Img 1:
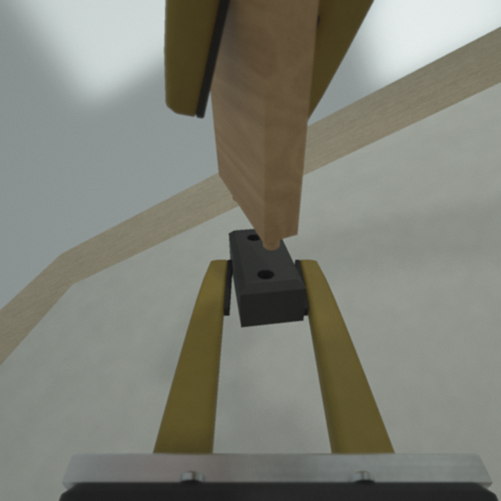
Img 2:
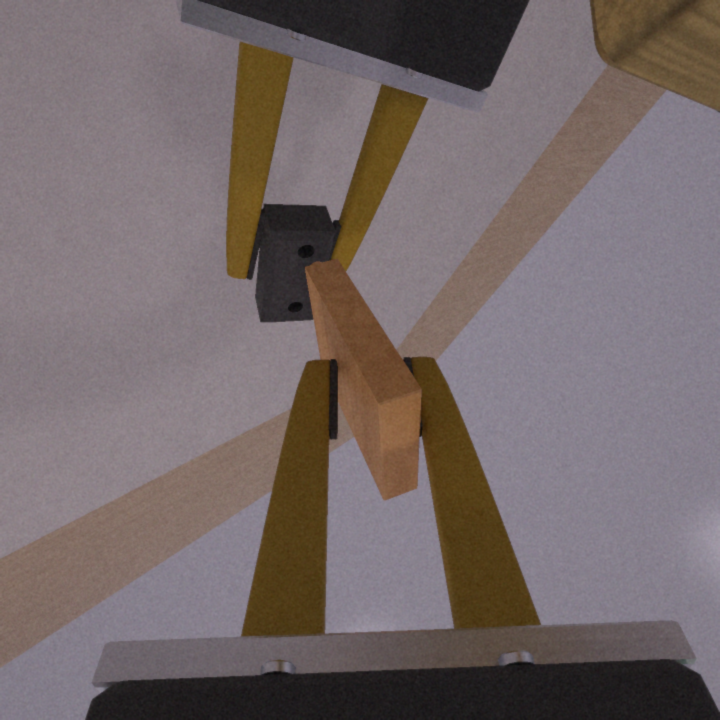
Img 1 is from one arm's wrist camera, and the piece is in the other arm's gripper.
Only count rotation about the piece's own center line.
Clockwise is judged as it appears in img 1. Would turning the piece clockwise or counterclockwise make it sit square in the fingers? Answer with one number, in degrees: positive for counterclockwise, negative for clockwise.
-3
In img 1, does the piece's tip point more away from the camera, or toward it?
Away
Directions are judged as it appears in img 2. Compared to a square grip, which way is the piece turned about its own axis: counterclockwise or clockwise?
Counterclockwise
